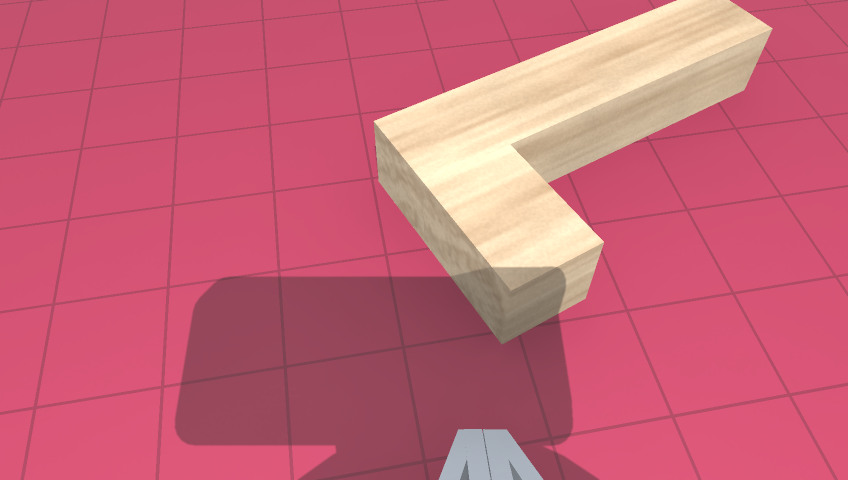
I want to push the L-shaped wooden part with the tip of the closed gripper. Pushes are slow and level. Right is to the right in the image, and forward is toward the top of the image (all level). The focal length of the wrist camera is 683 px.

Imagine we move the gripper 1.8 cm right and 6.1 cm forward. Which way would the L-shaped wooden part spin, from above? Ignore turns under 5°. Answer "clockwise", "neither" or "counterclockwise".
neither
